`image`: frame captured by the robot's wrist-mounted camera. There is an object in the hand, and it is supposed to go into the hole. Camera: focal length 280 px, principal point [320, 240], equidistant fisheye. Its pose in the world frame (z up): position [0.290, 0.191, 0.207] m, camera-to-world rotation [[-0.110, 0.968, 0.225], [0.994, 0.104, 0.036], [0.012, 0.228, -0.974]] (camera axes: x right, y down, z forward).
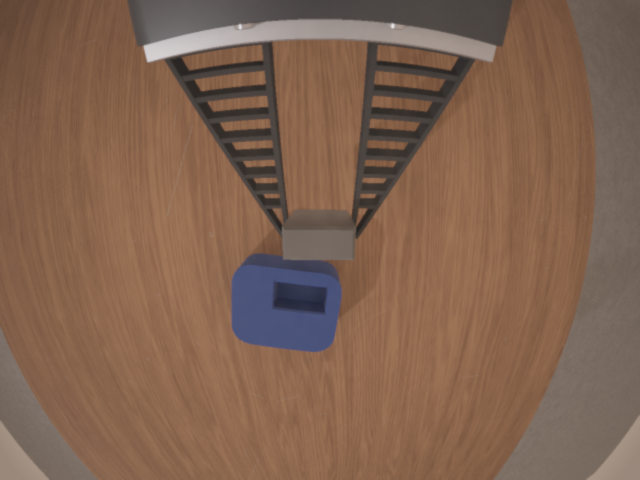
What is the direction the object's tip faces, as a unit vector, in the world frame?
[-0.02, 0.03, -1.00]
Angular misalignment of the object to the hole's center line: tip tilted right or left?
right
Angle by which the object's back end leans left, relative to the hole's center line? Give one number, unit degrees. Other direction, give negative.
2
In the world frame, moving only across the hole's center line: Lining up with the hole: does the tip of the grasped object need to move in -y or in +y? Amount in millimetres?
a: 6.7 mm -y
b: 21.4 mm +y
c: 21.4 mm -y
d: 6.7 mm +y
a
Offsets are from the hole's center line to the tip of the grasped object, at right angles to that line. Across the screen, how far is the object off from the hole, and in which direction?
8.1 mm to the right
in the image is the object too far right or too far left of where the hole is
too far right
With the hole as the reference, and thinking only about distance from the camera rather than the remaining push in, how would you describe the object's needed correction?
Further from the camera
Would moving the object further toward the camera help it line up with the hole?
No
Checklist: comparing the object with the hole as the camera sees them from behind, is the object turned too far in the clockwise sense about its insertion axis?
No
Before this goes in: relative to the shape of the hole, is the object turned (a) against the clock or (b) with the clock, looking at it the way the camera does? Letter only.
a
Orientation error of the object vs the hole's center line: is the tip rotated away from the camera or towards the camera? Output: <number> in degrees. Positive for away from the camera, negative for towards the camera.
-1
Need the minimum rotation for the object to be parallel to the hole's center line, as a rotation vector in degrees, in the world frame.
[-2, -1, 0]
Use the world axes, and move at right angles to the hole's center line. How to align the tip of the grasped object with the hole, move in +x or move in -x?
+x
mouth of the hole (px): [300, 298]
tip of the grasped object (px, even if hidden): [320, 221]
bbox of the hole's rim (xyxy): [273, 282, 328, 313]
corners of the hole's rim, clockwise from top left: [275, 282], [328, 288], [324, 313], [273, 307]
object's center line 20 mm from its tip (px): [320, 229]
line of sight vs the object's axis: 10°
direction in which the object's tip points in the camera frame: [0.02, -0.24, 0.97]
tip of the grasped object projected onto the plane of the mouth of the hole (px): [320, 220]
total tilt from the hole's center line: 2°
